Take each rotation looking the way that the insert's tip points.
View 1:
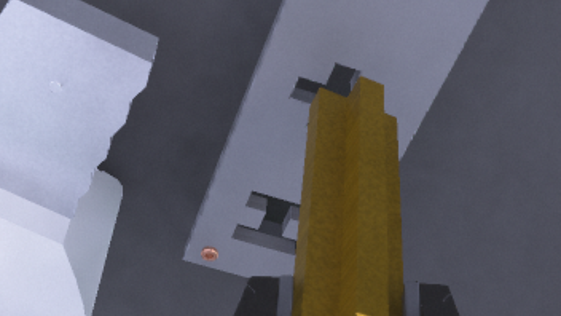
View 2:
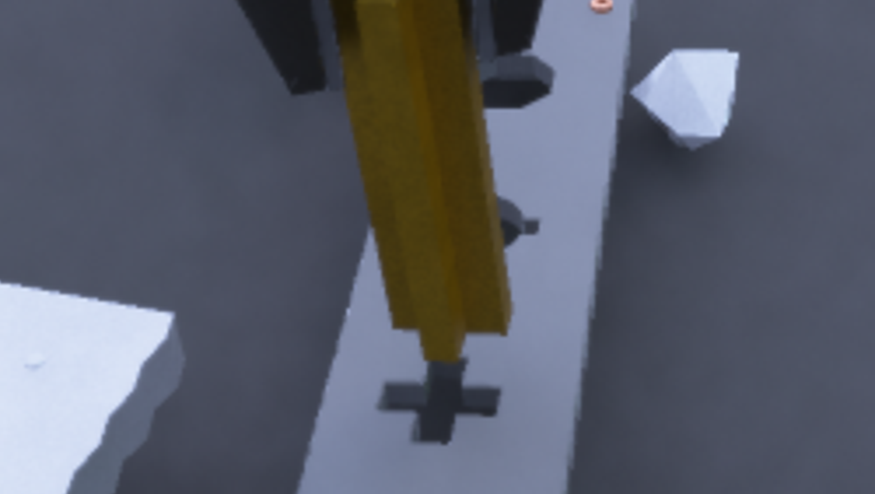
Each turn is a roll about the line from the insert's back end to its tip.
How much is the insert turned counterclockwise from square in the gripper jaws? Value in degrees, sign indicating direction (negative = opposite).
-22

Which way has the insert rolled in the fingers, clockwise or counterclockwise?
clockwise
